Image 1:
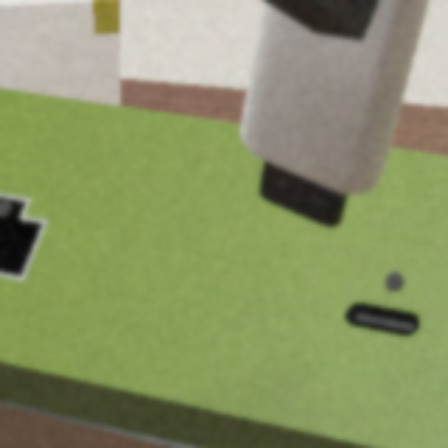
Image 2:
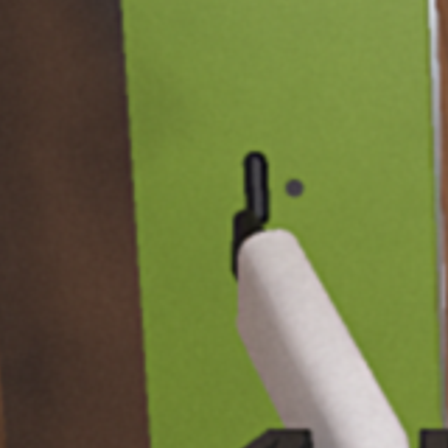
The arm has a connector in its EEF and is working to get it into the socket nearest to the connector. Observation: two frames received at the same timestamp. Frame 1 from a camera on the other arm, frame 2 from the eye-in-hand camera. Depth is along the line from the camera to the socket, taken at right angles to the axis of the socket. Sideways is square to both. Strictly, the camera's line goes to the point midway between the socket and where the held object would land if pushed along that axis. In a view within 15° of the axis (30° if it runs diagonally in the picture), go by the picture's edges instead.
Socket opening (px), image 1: (382, 319)
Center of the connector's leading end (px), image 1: (299, 206)
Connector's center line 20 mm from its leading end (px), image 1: (334, 50)
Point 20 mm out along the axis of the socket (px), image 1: (311, 235)
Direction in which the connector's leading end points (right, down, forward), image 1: [-0.18, 0.57, 0.80]
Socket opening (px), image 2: (256, 188)
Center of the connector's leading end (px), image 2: (243, 241)
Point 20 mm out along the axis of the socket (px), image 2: (235, 233)
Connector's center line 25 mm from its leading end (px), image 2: (328, 402)
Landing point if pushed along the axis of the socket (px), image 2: (267, 187)
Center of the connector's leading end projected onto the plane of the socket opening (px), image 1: (385, 308)
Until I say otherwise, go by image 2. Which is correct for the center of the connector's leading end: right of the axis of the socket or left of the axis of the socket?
Right
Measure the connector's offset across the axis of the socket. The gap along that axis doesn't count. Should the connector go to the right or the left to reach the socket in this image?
The left
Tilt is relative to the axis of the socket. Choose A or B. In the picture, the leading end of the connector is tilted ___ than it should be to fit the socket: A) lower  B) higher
B
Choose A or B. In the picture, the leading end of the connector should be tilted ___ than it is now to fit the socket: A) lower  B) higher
A
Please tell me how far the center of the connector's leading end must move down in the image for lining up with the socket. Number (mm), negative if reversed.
0.1
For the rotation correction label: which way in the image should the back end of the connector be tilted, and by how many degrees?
Left, 23°
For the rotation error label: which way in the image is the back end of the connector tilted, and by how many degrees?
Right, 23°
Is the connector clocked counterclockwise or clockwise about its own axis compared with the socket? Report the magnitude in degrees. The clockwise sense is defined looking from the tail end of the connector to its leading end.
Clockwise, 2 degrees
